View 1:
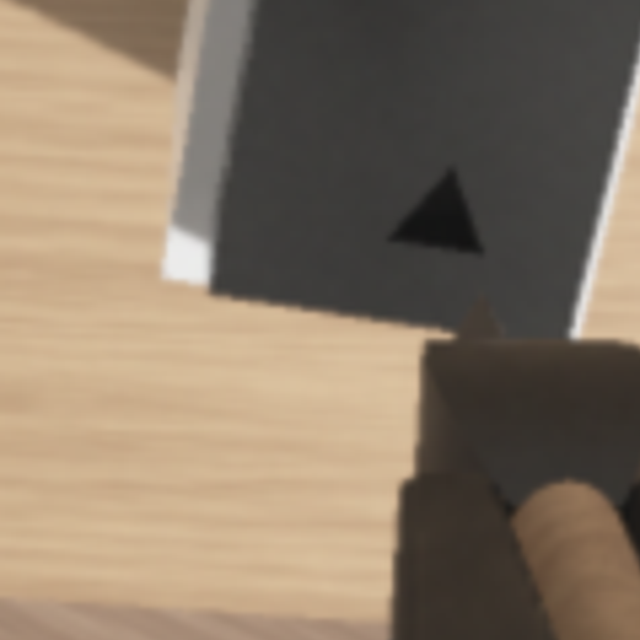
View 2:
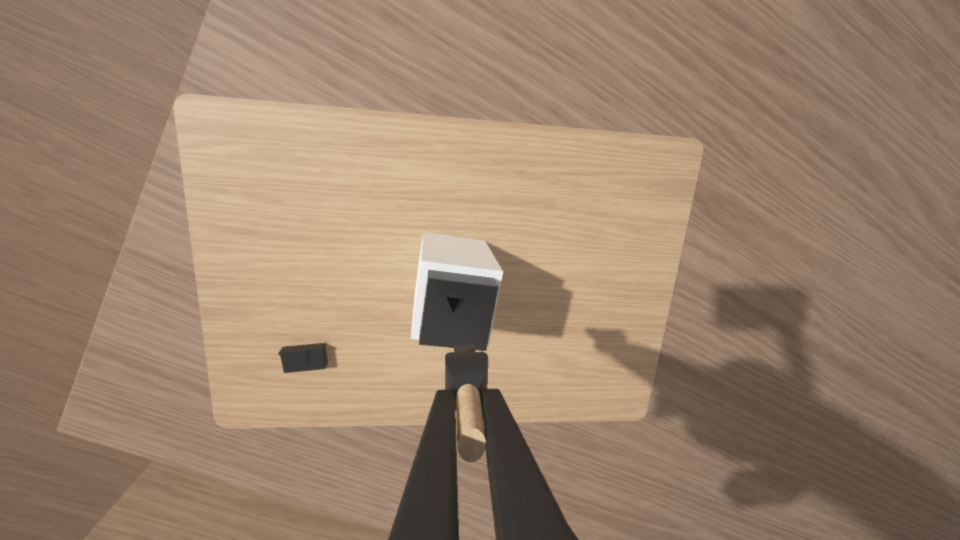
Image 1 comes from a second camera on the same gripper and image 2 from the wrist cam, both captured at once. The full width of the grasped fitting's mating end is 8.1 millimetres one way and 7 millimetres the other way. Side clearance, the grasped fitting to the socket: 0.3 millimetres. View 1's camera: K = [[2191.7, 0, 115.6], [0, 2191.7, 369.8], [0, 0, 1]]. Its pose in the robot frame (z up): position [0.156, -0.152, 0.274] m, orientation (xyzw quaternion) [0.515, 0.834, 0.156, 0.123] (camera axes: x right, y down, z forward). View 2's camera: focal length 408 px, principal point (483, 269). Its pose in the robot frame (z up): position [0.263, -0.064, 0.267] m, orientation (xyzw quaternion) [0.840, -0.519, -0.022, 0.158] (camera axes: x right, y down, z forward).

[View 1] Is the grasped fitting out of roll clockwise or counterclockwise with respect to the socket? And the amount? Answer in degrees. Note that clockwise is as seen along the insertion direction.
Counterclockwise, 8 degrees

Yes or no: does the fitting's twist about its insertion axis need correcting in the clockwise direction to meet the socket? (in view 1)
Yes

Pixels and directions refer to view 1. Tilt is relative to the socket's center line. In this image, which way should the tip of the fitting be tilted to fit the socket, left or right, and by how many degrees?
Right, 2 degrees

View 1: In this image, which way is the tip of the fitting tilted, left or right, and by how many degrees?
Left, 2 degrees

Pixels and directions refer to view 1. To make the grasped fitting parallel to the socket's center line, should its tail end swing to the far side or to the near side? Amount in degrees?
Near side, 1 degree

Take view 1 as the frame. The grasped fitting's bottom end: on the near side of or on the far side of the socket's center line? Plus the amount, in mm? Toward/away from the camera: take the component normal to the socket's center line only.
Near side, 4.0 mm

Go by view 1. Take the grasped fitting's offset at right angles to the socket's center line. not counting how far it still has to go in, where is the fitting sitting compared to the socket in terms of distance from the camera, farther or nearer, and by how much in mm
nearer, 4.0 mm

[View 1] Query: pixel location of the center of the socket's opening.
(441, 220)

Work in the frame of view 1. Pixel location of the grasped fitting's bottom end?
(478, 349)

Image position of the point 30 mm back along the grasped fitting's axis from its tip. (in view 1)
(553, 543)

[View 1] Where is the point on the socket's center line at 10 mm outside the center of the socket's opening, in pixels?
(451, 258)

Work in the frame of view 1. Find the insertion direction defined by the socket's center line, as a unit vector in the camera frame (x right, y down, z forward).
[0.04, -0.39, 0.92]

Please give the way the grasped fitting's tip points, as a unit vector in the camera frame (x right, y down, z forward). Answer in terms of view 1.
[0.00, -0.40, 0.92]

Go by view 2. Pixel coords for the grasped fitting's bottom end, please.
(464, 350)

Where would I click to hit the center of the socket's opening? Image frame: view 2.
(454, 303)

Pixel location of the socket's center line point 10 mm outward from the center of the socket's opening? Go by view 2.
(456, 311)

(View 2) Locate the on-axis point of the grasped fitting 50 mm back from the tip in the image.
(471, 437)

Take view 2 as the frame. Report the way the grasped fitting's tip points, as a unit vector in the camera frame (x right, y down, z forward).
[-0.08, -0.28, 0.96]

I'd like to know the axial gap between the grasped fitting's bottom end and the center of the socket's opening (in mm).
40.2 mm

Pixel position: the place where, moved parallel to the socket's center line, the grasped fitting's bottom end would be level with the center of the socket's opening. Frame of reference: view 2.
(457, 310)

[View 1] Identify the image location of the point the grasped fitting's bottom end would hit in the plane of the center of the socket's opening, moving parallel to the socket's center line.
(429, 179)
